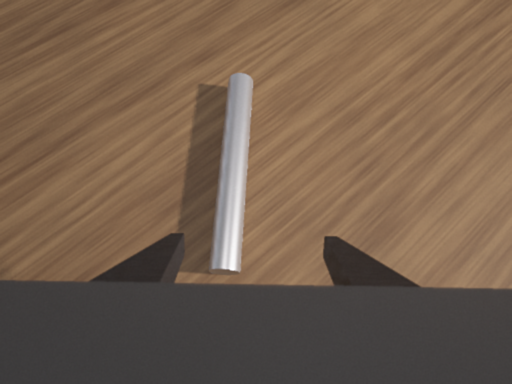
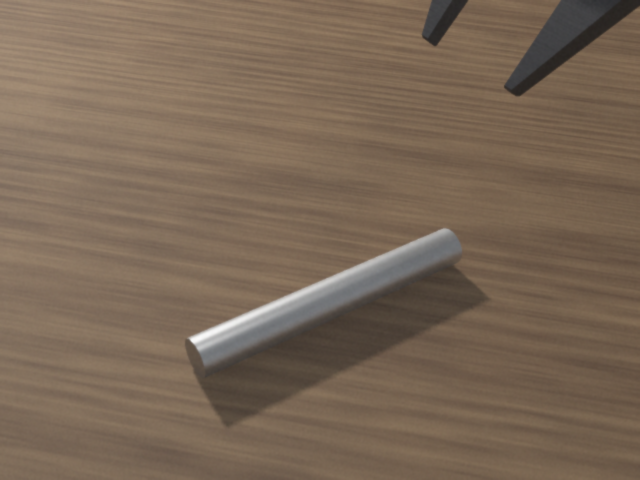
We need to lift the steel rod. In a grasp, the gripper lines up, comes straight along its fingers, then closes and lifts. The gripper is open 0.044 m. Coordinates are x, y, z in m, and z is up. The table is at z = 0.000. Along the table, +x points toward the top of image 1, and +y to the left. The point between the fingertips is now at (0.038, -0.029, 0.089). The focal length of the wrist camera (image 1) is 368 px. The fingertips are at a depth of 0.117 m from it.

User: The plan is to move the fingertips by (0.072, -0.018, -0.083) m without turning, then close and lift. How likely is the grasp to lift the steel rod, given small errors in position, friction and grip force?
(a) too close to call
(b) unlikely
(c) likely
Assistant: b

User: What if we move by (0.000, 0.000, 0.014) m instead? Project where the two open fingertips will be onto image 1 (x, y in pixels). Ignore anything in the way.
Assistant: (177, 229) and (333, 232)

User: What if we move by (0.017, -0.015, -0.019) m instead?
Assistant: (233, 213) and (347, 215)

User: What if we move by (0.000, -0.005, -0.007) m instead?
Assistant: (202, 248) and (334, 251)

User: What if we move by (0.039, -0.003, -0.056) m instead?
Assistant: (213, 198) and (301, 200)

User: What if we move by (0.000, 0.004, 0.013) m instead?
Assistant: (165, 230) and (319, 233)

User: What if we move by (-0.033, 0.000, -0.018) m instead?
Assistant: (184, 357) and (320, 359)

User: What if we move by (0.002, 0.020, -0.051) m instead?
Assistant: (156, 270) and (255, 271)
